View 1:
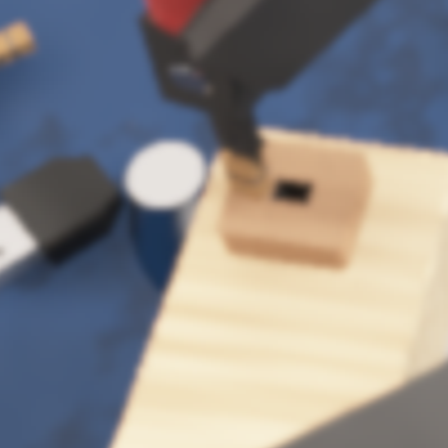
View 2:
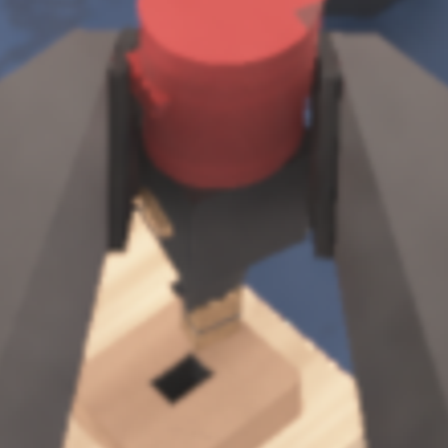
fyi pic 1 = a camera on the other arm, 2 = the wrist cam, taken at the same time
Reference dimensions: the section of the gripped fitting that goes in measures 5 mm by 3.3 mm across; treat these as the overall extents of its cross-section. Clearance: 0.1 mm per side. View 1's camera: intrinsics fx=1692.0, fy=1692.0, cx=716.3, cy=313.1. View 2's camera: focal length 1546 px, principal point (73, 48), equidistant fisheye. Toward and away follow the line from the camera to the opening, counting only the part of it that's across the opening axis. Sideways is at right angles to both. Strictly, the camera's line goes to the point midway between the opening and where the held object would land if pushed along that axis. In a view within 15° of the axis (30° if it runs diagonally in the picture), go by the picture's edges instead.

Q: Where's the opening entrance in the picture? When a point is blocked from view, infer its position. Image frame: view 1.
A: (292, 191)

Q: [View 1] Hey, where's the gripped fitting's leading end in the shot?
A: (251, 189)

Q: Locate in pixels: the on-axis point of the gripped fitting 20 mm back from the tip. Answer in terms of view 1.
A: (224, 88)

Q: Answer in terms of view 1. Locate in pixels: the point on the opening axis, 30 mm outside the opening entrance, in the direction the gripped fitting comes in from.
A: (244, 65)

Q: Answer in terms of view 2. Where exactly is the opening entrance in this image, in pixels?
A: (181, 378)

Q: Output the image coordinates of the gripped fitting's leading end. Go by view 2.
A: (210, 330)

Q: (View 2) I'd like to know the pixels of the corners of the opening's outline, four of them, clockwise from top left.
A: (150, 382), (190, 353), (213, 374), (172, 404)

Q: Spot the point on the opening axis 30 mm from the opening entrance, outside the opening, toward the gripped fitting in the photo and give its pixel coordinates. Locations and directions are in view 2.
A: (149, 180)

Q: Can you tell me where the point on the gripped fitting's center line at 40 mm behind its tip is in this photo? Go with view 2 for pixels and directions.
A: (226, 87)

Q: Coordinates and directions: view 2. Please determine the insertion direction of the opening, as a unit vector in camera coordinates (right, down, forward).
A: [0.14, 0.72, 0.67]

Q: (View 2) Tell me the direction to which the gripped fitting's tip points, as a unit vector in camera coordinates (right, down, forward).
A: [0.04, 0.63, 0.77]

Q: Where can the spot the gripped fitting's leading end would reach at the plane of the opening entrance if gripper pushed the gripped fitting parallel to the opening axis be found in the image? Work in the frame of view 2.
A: (211, 340)

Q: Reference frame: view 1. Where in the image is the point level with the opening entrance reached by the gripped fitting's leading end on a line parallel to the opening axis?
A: (253, 195)

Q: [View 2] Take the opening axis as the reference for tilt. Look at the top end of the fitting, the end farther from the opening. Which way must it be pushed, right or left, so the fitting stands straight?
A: Left

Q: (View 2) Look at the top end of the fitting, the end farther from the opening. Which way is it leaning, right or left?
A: Right

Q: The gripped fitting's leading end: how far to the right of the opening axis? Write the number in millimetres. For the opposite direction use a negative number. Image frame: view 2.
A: 3.5

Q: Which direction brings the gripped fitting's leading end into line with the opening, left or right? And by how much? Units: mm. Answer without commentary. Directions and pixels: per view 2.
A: Left, 3.5 mm

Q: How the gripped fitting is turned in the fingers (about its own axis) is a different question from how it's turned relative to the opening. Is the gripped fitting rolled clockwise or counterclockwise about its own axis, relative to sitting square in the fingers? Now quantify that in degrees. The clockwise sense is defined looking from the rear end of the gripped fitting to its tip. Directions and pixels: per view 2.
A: Counterclockwise, 30 degrees

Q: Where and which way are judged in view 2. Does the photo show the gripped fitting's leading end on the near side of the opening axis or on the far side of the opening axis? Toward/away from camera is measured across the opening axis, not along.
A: Far side

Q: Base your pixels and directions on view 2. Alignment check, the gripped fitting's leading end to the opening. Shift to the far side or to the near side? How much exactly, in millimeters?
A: Near side, 4.2 mm

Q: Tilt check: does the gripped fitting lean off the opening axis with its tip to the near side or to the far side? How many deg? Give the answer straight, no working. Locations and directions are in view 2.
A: Far side, 8 degrees

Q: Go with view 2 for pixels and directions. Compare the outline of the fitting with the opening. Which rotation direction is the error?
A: Clockwise

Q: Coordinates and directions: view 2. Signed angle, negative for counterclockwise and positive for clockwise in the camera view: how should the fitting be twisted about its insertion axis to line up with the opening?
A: -12°

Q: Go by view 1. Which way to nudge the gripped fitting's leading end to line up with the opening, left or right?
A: Right

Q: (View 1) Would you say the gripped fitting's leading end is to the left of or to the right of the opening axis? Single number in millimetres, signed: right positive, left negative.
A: -5.3
